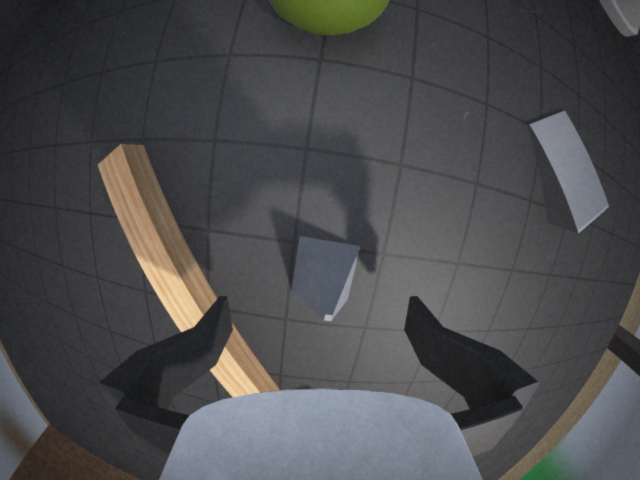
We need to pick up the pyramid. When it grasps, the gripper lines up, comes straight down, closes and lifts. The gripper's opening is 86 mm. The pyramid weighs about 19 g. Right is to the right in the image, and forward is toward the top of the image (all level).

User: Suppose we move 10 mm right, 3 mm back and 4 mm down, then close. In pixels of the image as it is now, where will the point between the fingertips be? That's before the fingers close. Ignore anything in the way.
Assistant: (338, 318)

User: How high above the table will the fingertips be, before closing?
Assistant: 28 mm

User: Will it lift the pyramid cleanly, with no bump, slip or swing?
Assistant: Yes

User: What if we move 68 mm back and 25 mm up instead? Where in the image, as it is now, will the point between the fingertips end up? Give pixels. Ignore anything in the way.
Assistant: (319, 440)

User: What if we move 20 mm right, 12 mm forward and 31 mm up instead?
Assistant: (375, 335)

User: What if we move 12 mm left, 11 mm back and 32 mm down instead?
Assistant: (298, 303)

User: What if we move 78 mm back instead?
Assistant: (319, 414)
